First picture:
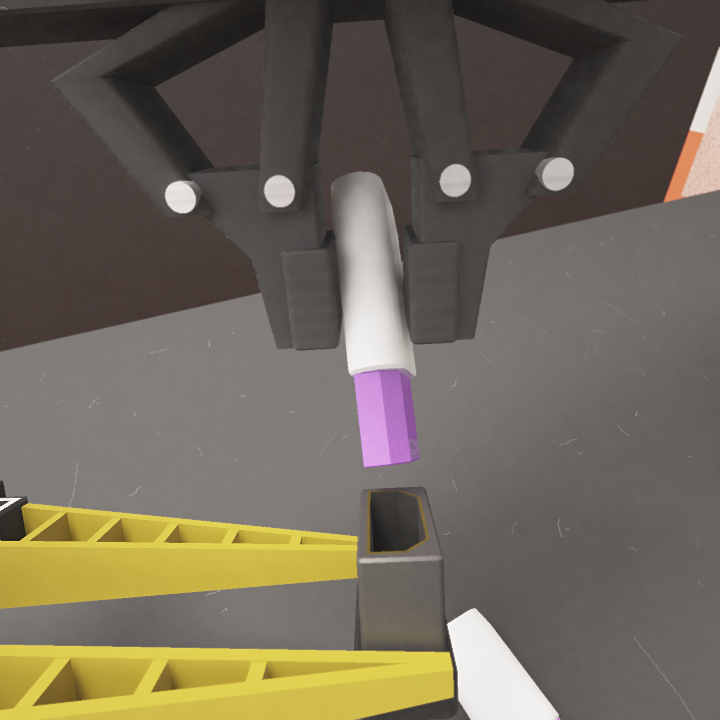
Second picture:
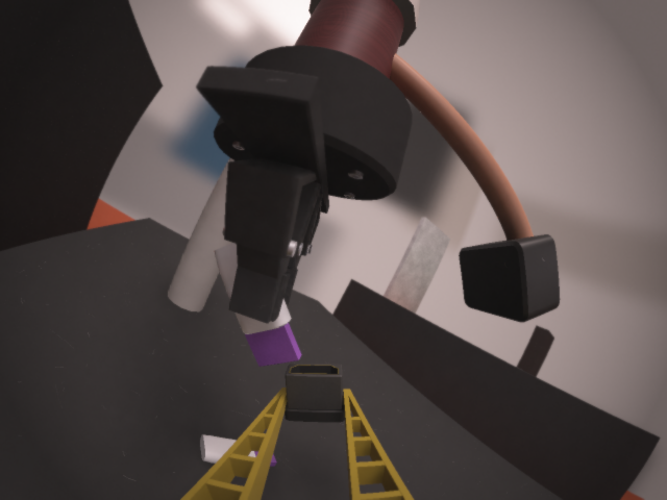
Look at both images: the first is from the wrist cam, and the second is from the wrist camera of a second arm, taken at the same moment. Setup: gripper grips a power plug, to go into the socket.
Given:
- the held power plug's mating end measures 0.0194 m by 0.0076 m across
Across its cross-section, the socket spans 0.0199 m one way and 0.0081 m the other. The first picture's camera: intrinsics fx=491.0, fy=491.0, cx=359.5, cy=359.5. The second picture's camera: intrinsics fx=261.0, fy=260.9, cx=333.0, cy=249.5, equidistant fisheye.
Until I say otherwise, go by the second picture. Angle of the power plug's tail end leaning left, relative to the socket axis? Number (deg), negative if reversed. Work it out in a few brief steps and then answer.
Tip at (281, 359)
10 mm back along its center line: (272, 339)
If it were straight, that would be at (280, 338)
The difference has a component of 7.6 px left
At about 2.35 px/mm, that's 7.6 / 2.35 = 3.2 mm
Its tail end leans asin(3.2 / 10) = 19° that way, so its tip points right
Answer: 19

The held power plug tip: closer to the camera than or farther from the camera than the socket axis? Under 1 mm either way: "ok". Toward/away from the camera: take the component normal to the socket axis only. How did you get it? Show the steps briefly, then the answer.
The second picture: tip at (281, 359), socket at (314, 369)
The first picture: tip at (395, 462), socket at (395, 517)
Let g be the gap along the axis, d the offset away from the second picture's camera, and s the offset to the right in the second picture
s ≈ -14.0 mm
In the second picture it looks 4.2 mm out along the axis: 0.9 g + 0.44 d + 0.03 s = 4.2
In the first picture it looks 0.5 mm across the axis (right is positive): 0.99 d + 0.17 s = 0.5
Solving: g = 3.7 mm, d = 2.9 mm
Answer: farther

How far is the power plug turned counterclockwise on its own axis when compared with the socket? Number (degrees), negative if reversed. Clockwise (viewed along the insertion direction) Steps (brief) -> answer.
Across its tip, its midline runs from (262, 362) to (301, 356)
Matched to the socket, that would run from (261, 364) to (302, 354)
So it's rolled about 10° clockwise
Answer: -10

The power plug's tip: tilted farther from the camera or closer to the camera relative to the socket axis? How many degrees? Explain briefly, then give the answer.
Tip at (281, 359)
10 mm back along its center line: (272, 339)
If it were straight, that would be at (280, 338)
The difference has a component of 0.2 px closer to the camera
At about 0.79 px/mm, that's 0.2 / 0.79 = 0.3 mm
Its tail end leans asin(0.3 / 10) = 2° that way, so its tip points farther from the camera
Answer: farther, 2°

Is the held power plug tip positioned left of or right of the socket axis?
left

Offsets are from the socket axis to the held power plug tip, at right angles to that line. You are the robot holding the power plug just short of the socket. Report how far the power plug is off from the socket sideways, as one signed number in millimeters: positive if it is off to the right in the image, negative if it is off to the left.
-14.0 mm
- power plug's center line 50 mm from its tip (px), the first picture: (365, 213)
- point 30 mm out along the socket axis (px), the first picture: (387, 329)
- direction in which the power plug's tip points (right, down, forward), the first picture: [0.11, 0.98, -0.17]
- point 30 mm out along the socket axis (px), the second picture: (313, 302)
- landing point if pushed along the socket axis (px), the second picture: (281, 367)
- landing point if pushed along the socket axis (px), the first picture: (396, 481)

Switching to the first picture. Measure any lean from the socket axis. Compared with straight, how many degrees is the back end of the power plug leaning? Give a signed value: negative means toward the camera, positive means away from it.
+18°

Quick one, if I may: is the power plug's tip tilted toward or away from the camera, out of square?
Toward
